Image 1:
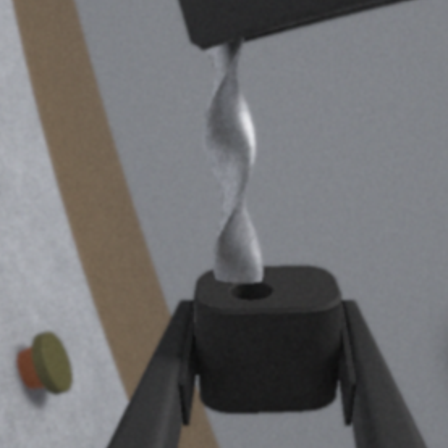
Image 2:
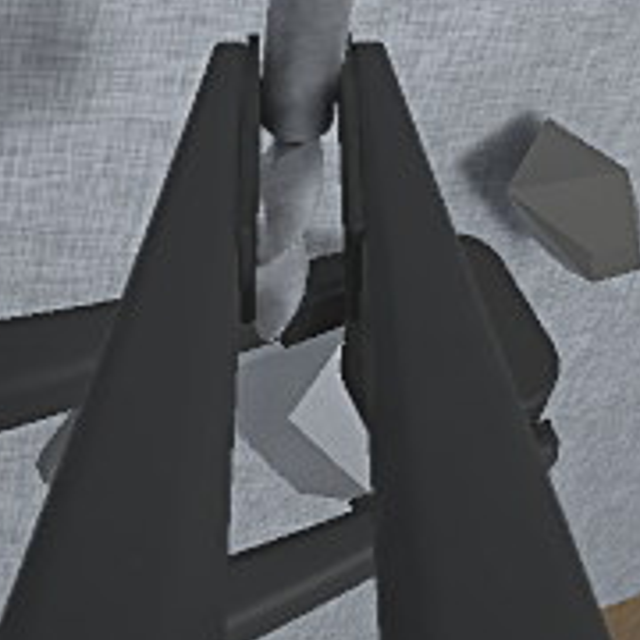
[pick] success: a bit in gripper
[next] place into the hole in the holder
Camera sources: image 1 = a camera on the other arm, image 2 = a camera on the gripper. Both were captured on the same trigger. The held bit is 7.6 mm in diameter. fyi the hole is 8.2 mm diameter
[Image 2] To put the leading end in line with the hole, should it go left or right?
right
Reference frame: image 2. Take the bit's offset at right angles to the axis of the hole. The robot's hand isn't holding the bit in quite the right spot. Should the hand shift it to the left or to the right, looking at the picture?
It should shift it to the right.
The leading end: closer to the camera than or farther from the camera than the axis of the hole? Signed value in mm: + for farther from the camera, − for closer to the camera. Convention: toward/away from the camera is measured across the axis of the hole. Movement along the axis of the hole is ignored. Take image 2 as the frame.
-9.0
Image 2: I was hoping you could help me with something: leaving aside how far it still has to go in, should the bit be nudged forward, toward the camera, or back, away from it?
back
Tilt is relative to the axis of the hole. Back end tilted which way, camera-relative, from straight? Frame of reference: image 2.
Away from the camera.
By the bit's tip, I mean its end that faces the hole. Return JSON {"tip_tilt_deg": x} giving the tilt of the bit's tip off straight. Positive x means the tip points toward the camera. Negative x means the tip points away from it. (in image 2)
{"tip_tilt_deg": 4.5}
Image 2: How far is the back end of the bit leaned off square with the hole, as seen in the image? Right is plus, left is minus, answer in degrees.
2.7°
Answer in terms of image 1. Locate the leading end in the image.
(238, 279)
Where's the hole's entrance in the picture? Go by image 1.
(251, 290)
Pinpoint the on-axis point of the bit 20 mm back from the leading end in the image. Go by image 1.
(229, 148)
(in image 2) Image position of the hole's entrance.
(427, 314)
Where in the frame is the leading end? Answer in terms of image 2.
(267, 315)
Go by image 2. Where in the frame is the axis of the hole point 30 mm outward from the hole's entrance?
(455, 192)
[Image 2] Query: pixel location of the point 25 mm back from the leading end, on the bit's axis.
(284, 193)
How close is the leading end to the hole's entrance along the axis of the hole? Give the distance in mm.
11.8 mm
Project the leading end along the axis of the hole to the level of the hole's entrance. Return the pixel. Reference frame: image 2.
(266, 356)
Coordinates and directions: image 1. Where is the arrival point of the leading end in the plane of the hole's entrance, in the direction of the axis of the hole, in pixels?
(240, 345)
